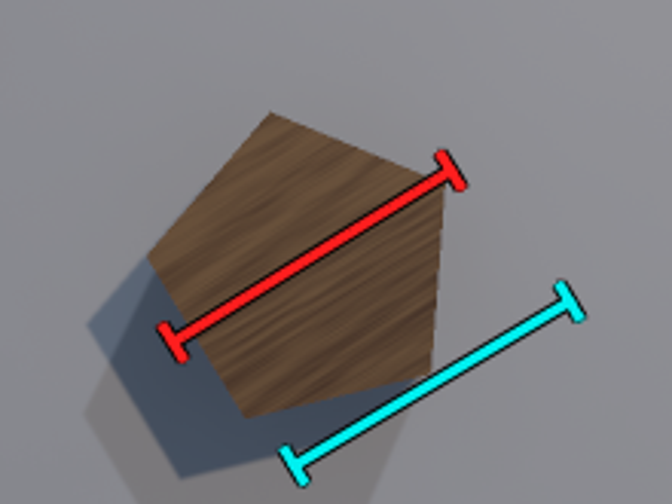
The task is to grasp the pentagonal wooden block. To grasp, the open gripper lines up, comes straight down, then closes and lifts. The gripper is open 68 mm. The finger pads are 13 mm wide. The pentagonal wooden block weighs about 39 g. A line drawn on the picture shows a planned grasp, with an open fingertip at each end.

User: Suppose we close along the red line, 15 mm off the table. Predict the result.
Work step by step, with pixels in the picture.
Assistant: Open fingertips: [173, 342] and [450, 170]
Way in: clear.
The fingers overlap it by 10 mm from their tips.
Width at the pads: 58 mm
Once gripped, the pads press on it head-on.
Weight: about 39 g
Center of mass: [310, 269], 4 mm horizontally from the middle of where it's gripped
The pads can hold that.
Answer: It's held firmly, and lifts cleanly.
